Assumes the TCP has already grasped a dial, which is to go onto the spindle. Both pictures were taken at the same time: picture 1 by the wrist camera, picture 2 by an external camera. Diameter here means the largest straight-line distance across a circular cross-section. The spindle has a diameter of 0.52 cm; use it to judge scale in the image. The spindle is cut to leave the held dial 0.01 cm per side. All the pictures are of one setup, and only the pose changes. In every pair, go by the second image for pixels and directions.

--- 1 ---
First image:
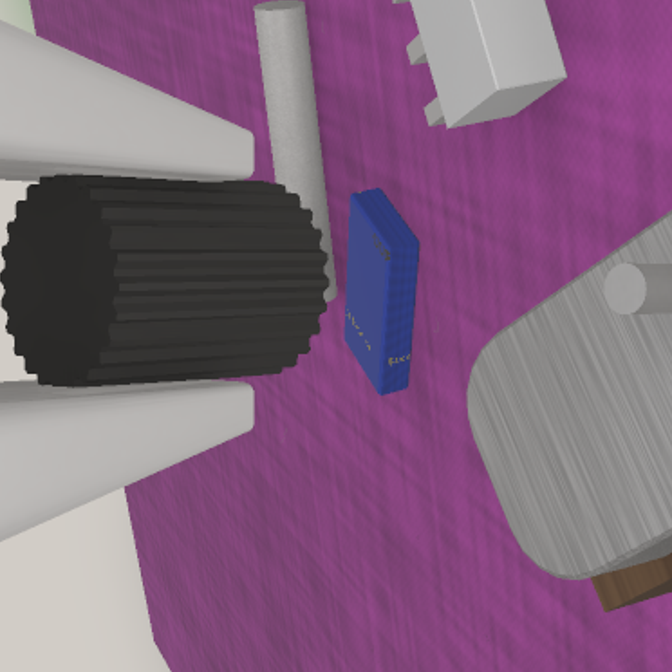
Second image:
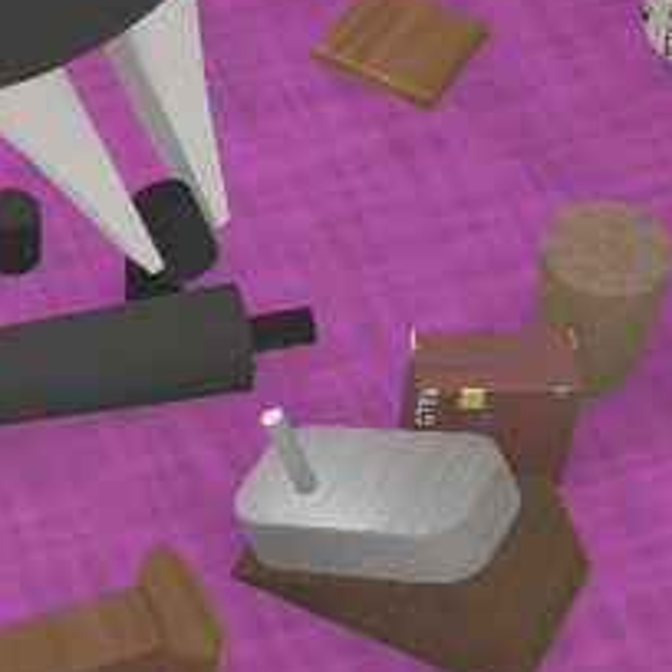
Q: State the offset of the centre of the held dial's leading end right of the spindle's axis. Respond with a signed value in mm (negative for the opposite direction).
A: -0.8
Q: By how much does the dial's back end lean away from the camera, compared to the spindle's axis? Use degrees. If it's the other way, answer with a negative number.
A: -1.5
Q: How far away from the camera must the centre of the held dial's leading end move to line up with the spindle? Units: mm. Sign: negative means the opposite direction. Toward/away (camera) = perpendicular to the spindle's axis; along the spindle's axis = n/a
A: 0.8
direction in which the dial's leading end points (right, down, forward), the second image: [0.36, 0.71, 0.60]

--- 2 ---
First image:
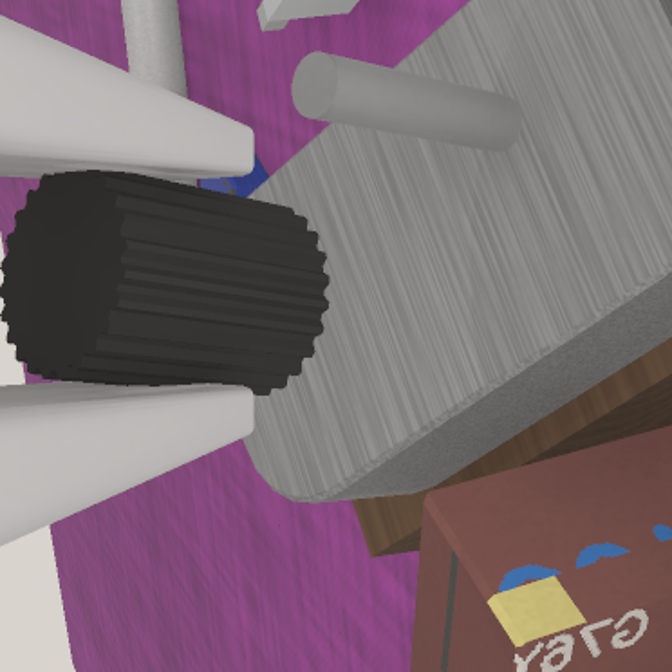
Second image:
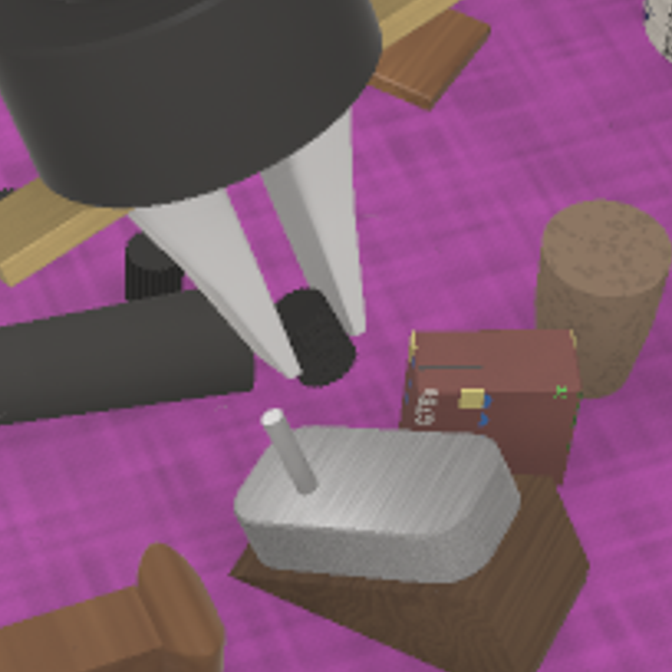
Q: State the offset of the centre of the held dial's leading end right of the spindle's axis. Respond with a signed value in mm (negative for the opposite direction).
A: 16.3
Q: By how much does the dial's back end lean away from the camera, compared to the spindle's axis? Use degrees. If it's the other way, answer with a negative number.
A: -1.4
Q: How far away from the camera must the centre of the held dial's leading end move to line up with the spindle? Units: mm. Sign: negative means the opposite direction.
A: -3.5
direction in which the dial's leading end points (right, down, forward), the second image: [0.45, 0.67, 0.59]

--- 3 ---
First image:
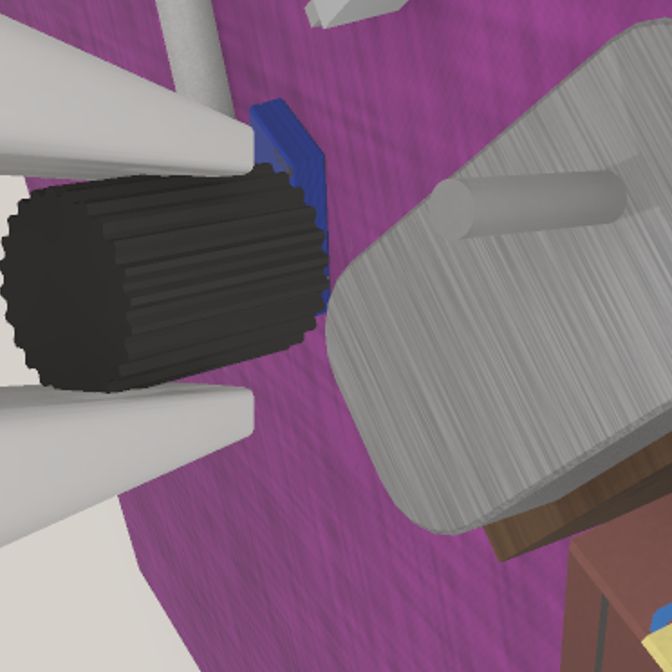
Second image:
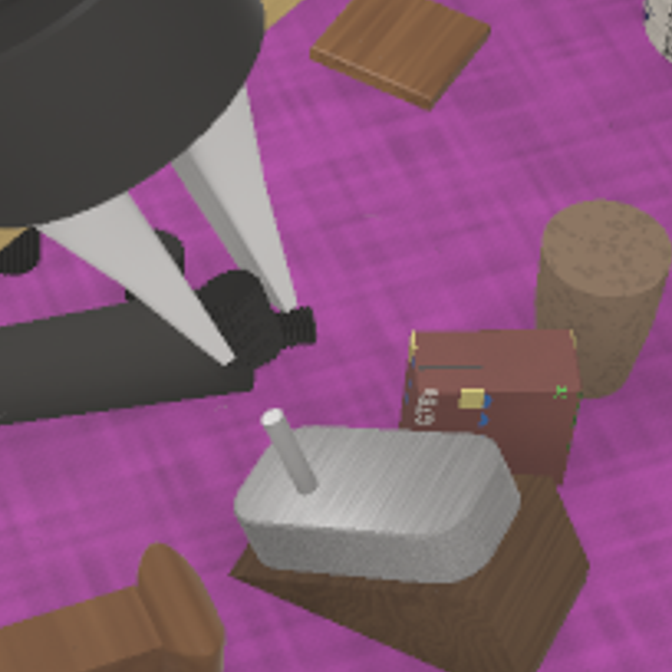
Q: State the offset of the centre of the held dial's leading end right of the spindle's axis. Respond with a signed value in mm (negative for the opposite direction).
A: 3.0
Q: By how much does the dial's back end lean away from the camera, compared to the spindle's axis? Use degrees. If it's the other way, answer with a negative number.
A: 1.9
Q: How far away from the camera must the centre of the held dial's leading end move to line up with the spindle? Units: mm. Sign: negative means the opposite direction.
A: 1.7
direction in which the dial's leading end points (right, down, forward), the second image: [0.34, 0.76, 0.55]

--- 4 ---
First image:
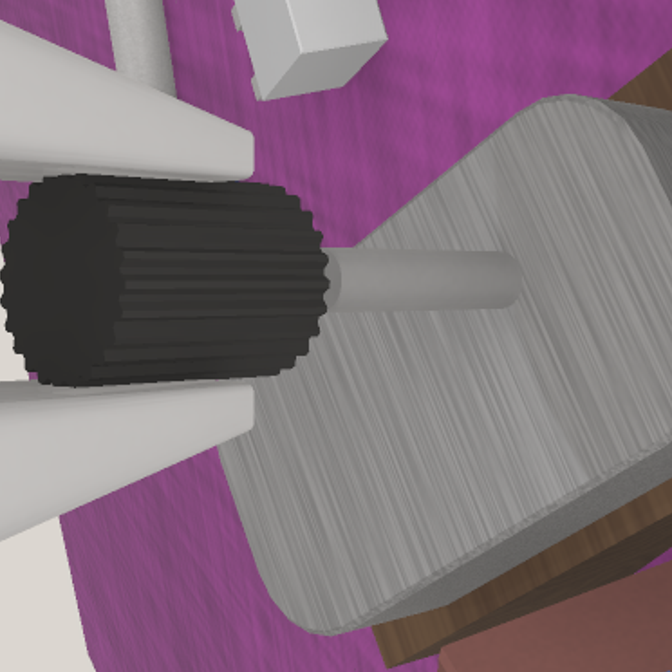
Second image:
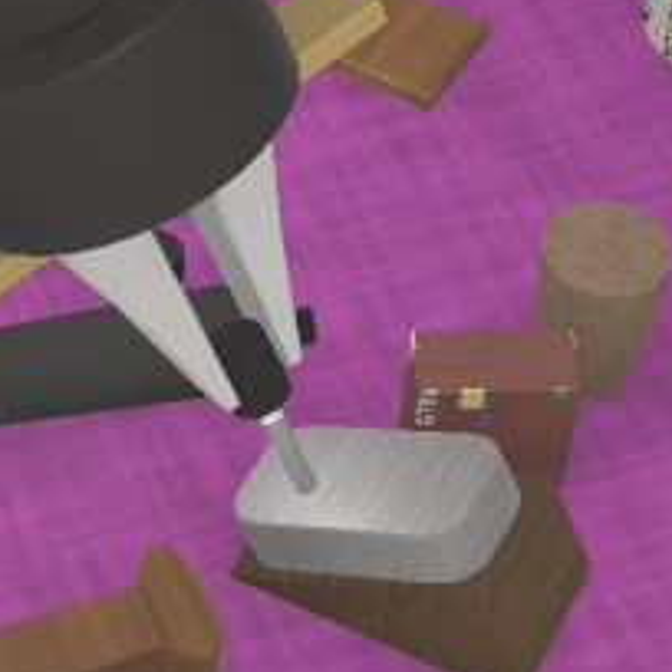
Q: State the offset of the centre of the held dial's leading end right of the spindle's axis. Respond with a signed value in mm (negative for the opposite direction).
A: 0.0
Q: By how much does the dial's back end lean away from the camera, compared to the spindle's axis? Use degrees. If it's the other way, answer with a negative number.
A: 0.0
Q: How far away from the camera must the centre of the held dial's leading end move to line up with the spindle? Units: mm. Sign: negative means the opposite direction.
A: -0.1
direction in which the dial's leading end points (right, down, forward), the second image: [0.39, 0.72, 0.58]

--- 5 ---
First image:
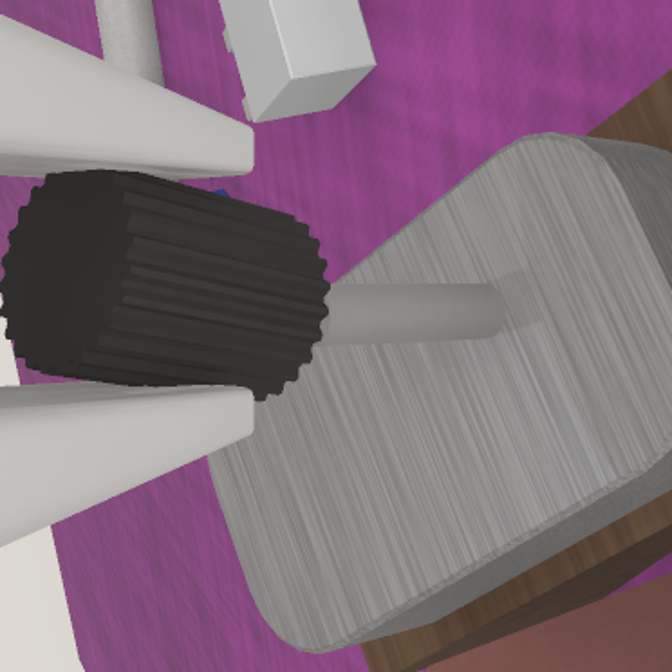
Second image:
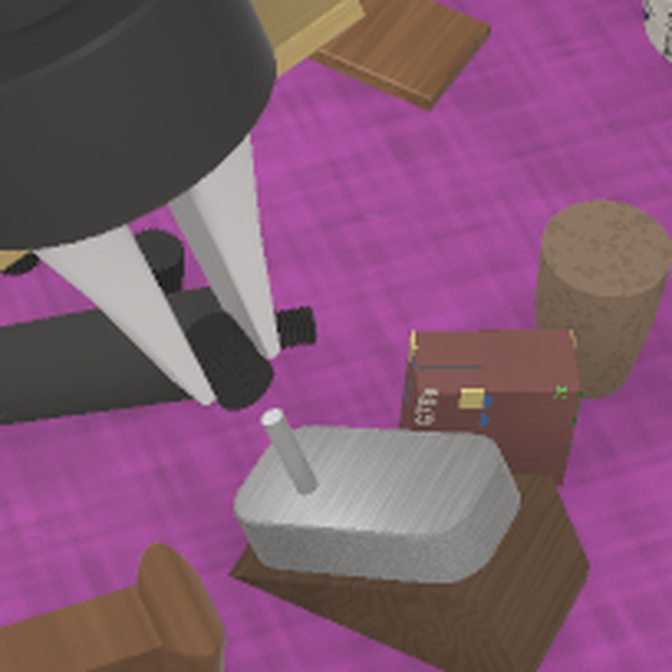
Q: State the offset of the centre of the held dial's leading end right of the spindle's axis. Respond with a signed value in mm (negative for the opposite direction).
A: -1.8
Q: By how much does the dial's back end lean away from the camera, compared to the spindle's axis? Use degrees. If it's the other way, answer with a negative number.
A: -1.9
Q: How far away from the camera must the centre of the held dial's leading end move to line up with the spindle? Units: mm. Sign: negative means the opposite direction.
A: -3.3
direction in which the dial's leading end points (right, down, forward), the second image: [0.53, 0.61, 0.59]

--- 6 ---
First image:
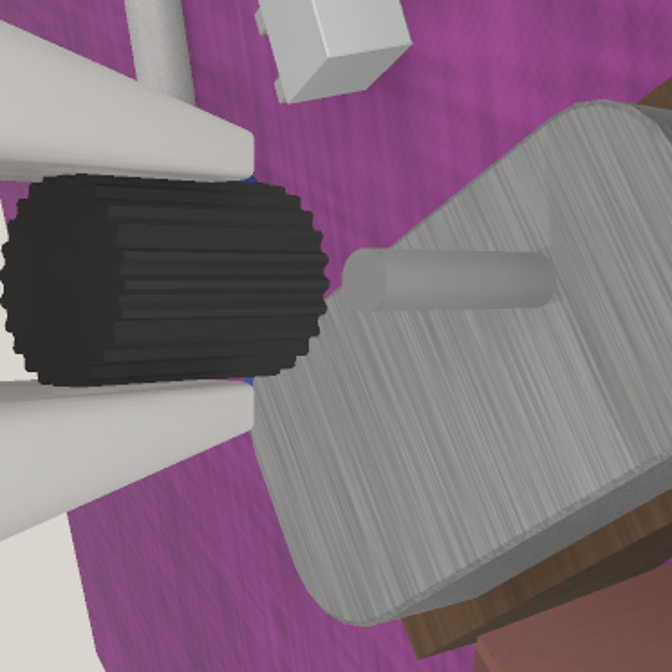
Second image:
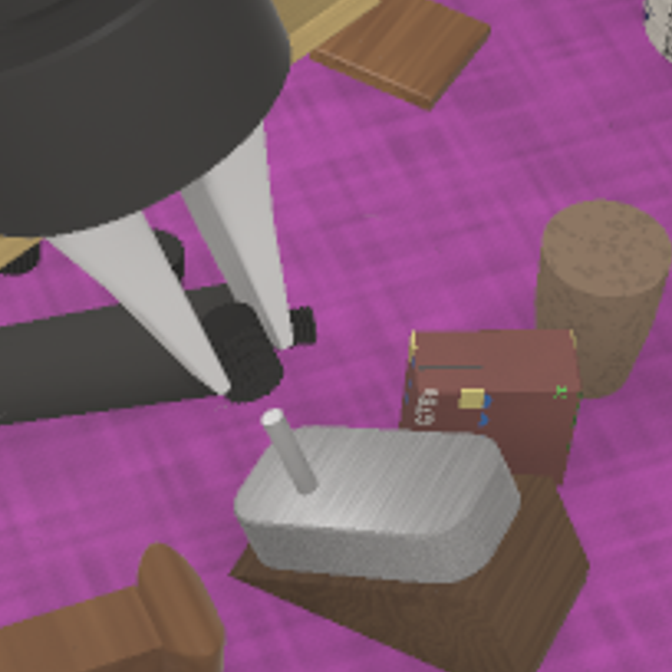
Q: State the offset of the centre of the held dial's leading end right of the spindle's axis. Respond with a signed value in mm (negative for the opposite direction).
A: 0.0
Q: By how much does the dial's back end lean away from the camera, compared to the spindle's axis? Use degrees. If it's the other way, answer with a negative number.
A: 0.0
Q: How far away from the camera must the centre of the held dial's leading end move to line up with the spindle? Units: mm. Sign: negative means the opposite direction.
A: 0.0
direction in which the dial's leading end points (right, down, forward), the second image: [0.39, 0.72, 0.58]
